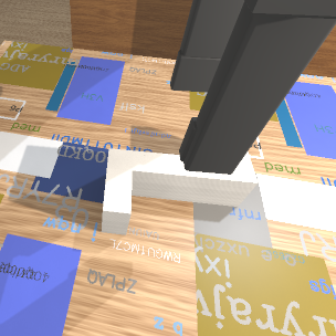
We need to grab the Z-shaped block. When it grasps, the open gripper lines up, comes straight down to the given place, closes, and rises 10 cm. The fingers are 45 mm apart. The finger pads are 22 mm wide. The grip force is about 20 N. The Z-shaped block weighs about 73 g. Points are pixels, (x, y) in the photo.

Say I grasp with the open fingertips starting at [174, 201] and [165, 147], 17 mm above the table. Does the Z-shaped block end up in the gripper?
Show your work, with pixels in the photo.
Way in: clear.
The fingers overlap it by 15 mm from their tips.
Width at the pads: 16 mm
Once gripped, the pads press on it head-on.
Weight: about 73 g
Center of mass: [174, 178], 3 mm horizontally from the middle of where it's gripped
The pads can hold that.
Answer: Yes.
